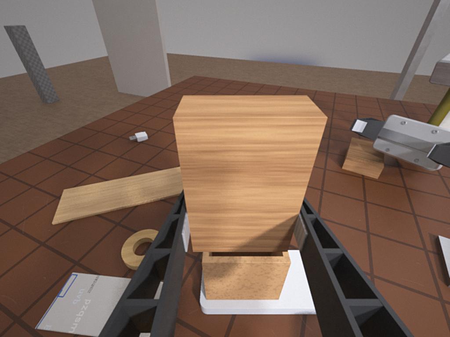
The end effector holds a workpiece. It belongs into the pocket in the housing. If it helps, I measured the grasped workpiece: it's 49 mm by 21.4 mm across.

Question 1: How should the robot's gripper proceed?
Shift the workpiece 3.8 mm right and 20.0 mm to the far side. Then slide it straight in.
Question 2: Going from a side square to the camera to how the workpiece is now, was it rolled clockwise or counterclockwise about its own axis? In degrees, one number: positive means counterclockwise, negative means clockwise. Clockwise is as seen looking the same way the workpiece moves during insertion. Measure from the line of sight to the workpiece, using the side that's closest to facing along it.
+6
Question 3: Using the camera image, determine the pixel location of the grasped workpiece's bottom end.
[239, 234]
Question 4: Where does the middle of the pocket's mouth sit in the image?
[244, 241]
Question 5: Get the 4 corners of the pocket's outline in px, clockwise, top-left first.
[210, 228], [276, 228], [283, 256], [208, 256]
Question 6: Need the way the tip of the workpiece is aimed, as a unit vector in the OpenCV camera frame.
[0.00, 0.80, 0.59]
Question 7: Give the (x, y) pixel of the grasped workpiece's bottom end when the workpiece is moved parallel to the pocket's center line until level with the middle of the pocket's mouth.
[237, 267]
